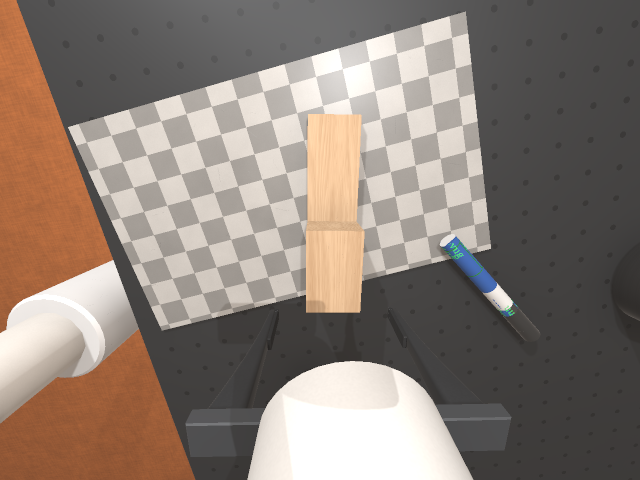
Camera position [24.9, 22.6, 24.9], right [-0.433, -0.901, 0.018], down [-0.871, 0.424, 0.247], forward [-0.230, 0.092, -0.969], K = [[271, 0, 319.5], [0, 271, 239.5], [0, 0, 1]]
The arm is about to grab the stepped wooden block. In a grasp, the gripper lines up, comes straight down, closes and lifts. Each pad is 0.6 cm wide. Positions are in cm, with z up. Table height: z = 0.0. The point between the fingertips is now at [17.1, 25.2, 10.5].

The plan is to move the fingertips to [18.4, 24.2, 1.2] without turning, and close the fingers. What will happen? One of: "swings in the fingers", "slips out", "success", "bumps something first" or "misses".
success

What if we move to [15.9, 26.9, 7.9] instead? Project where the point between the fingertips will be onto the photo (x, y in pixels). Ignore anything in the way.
[316, 317]

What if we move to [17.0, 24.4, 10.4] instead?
[346, 307]
